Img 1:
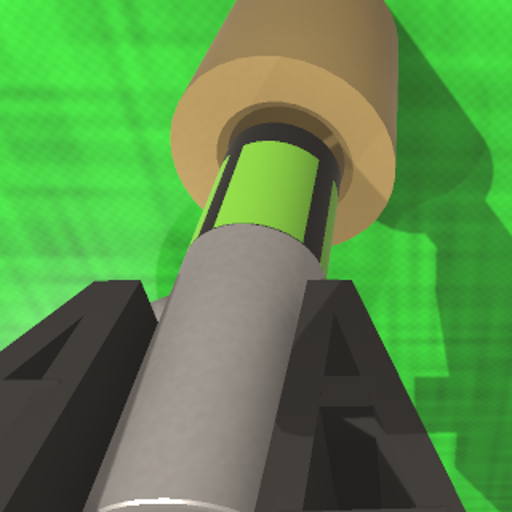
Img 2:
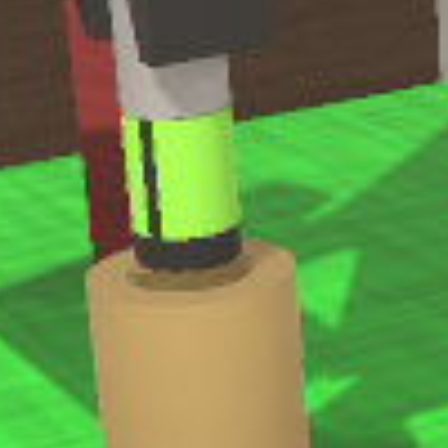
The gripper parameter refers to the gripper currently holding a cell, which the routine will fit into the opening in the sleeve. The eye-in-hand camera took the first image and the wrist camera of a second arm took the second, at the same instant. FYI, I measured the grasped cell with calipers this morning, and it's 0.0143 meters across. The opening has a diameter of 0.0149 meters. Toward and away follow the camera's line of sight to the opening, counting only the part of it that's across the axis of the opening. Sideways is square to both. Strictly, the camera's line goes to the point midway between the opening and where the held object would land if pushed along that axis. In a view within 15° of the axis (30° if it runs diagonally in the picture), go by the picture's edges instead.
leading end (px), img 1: (284, 172)
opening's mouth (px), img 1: (286, 164)
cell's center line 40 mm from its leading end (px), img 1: (214, 436)
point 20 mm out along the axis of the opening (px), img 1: (260, 264)
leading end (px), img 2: (188, 256)
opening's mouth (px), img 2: (190, 270)
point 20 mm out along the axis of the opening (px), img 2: (177, 124)
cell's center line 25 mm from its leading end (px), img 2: (172, 71)
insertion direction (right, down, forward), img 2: [0.08, 0.90, 0.42]
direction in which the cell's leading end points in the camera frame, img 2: [0.08, 0.90, 0.42]
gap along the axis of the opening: 2.0 mm
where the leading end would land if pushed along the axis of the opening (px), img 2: (190, 270)
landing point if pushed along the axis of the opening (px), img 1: (286, 164)
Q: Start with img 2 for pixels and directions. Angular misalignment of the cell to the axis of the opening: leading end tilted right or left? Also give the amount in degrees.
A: 0°
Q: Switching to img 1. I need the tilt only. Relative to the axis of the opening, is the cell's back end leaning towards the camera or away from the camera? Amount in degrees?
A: 0°
